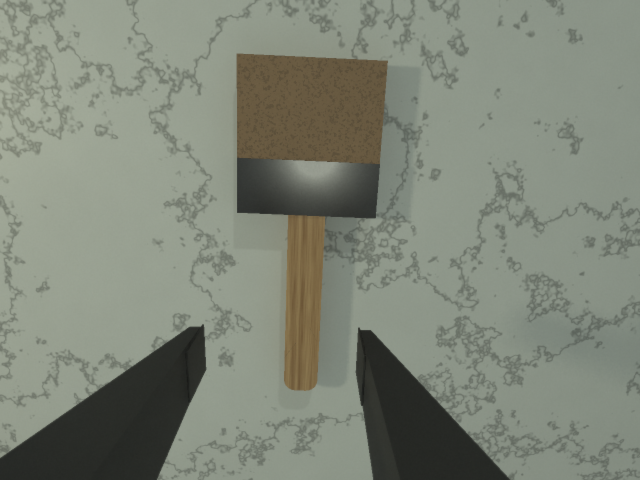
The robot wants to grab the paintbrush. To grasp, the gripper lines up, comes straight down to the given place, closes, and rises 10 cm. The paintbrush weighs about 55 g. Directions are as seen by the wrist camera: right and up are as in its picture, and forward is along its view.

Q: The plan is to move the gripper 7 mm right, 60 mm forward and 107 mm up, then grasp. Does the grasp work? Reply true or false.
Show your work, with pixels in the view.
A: Open fingertips: [257, 83] and [360, 86]
Their height above the table: 5 mm
Way in: a finger hits the paintbrush at [364, 65].
Answer: false

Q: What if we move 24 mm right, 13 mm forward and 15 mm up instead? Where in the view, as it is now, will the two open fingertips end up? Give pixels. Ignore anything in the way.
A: [283, 295] and [420, 298]

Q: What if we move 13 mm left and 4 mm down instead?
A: [165, 359] and [316, 362]

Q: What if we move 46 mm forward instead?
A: [235, 318] and [347, 321]
